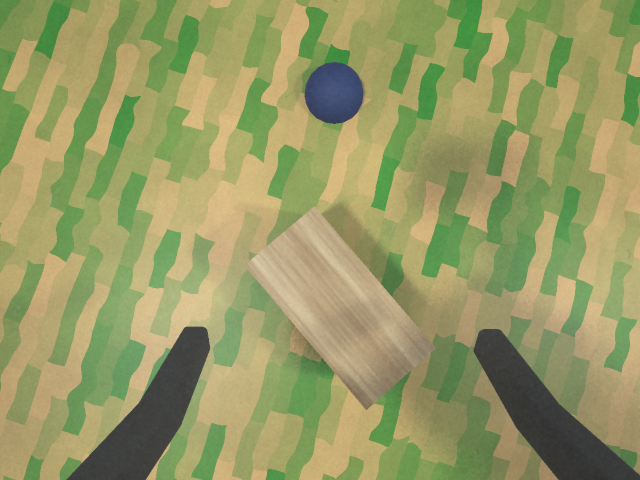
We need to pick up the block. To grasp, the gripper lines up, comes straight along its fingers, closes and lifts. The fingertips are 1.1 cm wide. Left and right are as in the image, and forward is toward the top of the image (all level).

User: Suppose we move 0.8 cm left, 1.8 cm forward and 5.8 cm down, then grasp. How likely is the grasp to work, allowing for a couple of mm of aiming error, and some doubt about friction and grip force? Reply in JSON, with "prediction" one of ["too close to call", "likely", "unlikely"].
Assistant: {"prediction": "too close to call"}
